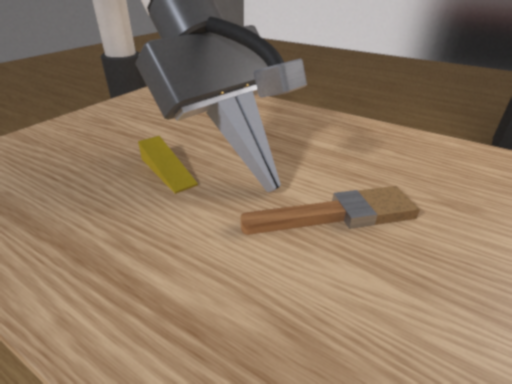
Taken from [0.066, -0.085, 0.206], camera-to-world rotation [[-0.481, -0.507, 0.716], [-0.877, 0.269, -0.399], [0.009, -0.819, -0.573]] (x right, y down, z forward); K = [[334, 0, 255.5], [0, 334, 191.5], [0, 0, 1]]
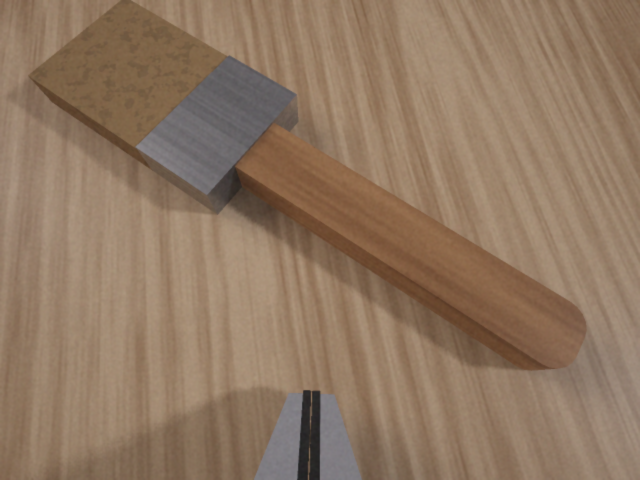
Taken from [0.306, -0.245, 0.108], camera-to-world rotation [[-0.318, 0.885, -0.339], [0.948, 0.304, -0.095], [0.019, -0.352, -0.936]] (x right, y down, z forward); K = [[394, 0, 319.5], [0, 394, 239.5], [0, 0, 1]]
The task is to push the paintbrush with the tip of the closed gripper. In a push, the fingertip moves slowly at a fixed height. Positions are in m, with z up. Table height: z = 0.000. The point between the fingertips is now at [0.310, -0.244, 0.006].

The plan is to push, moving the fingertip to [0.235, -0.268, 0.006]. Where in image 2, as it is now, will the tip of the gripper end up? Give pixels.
[315, 131]

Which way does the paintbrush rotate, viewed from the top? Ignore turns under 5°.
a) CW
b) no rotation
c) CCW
c
